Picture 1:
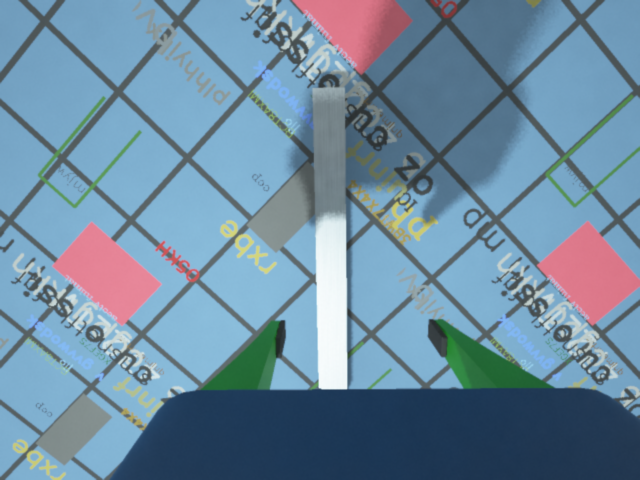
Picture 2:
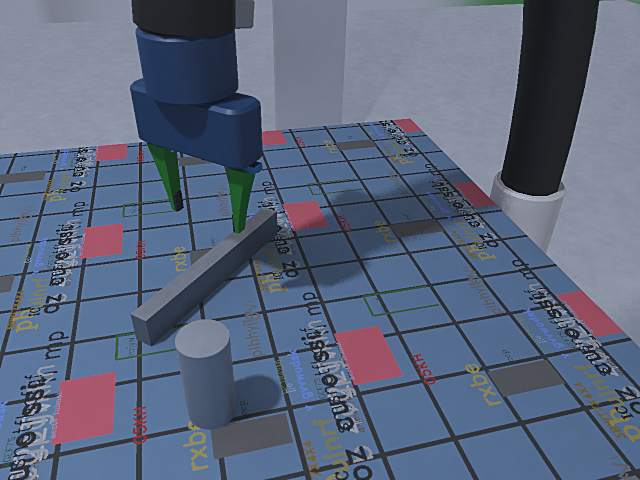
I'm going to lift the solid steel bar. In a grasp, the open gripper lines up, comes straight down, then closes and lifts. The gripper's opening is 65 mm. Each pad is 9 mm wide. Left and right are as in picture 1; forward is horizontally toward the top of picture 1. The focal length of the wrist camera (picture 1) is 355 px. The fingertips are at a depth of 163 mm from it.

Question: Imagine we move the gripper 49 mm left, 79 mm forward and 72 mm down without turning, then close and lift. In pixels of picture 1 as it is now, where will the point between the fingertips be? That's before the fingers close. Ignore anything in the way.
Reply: [268, 159]

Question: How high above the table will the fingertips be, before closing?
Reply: 12 mm

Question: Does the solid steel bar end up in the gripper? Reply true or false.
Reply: false

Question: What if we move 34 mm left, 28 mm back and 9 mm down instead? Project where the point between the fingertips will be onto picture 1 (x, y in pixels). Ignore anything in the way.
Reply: [286, 373]

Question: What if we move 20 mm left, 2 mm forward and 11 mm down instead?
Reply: [312, 314]
